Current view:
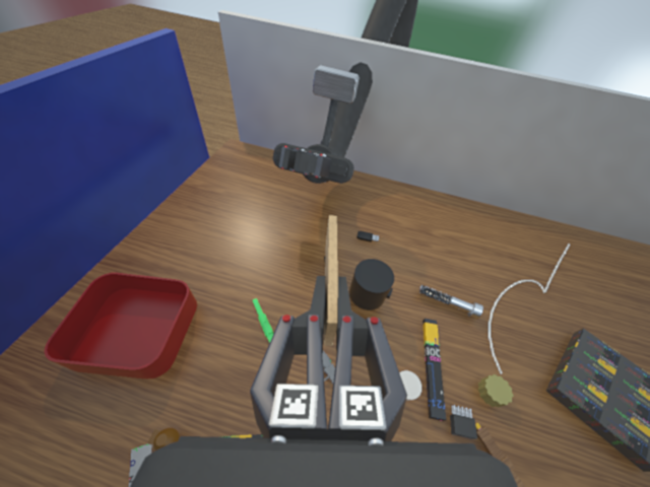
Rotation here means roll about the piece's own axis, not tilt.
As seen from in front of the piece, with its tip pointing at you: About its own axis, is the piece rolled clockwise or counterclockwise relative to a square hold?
Counterclockwise
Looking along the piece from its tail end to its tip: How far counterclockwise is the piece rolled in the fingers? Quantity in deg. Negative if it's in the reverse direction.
-5
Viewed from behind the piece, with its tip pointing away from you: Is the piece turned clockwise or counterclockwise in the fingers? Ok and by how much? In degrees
Clockwise, 5 degrees
